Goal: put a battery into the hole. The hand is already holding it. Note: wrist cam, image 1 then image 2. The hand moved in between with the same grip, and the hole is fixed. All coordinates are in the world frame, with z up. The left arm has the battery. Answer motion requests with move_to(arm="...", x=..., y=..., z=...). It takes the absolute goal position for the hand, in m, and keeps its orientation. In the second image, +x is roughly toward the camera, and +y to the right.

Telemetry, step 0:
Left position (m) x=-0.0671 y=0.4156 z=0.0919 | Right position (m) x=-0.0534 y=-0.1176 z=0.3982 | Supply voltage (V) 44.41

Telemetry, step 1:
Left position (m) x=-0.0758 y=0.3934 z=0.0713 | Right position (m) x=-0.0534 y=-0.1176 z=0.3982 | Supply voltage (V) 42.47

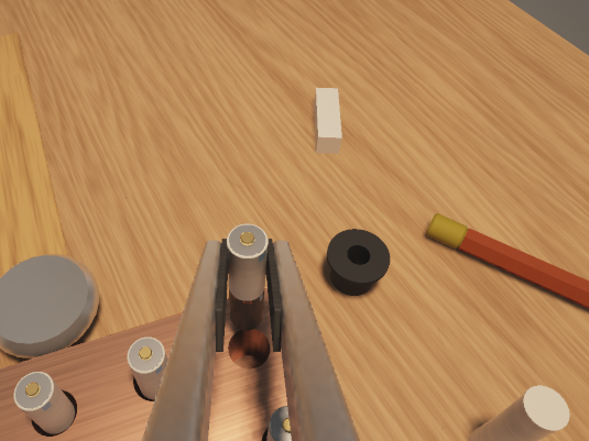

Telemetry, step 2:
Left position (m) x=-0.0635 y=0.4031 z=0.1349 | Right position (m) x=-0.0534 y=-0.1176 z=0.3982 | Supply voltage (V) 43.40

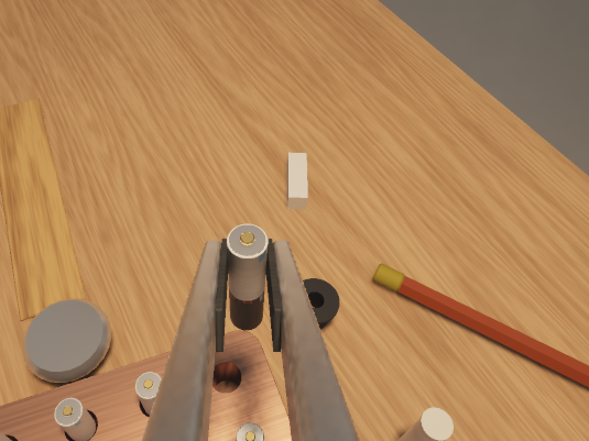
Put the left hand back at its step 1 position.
move_to(arm="left", x=-0.0758, y=0.3934, z=0.0713)
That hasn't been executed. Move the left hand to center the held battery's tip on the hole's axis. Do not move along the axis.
move_to(arm="left", x=-0.0680, y=0.3945, z=0.1349)
